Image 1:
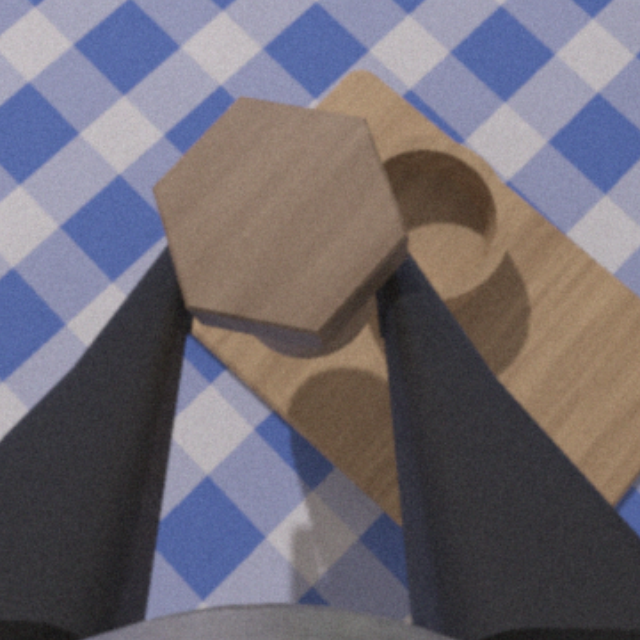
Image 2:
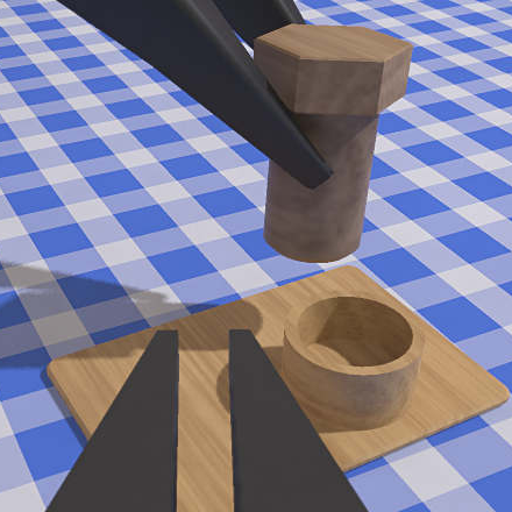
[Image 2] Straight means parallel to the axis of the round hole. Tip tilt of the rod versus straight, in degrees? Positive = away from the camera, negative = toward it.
-6°

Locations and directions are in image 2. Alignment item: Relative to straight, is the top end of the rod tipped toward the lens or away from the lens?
The top end is tipped 6° away from the lens.

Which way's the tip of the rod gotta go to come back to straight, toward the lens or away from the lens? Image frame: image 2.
Away

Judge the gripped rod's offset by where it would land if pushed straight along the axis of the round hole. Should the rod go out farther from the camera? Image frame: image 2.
No

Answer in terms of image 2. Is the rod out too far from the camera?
Yes

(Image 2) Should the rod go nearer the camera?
Yes

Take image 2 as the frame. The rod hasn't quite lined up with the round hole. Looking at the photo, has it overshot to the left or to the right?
It has overshot to the left.

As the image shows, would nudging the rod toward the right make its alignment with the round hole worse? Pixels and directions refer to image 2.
No
